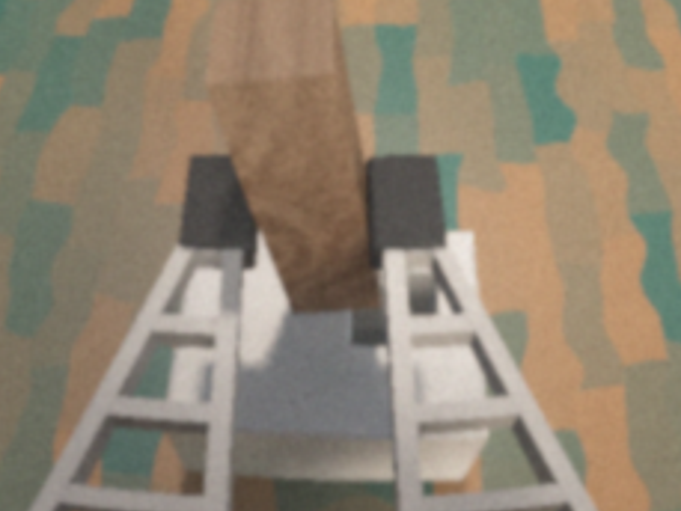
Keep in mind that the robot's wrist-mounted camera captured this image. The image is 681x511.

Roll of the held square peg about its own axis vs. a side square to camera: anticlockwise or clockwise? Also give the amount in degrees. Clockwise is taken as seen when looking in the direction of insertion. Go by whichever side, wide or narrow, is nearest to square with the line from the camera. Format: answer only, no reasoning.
clockwise, 12°
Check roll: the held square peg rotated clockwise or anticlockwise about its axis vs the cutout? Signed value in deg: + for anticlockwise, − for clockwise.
3
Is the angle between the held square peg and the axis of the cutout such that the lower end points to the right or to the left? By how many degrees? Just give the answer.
right, 9°
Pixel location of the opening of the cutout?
[394, 306]
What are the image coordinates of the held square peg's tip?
[336, 273]
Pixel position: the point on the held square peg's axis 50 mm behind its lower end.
[283, 80]
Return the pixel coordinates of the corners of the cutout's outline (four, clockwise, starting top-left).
[351, 269], [435, 270], [439, 344], [350, 343]
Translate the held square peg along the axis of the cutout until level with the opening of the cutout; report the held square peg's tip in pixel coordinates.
[335, 302]
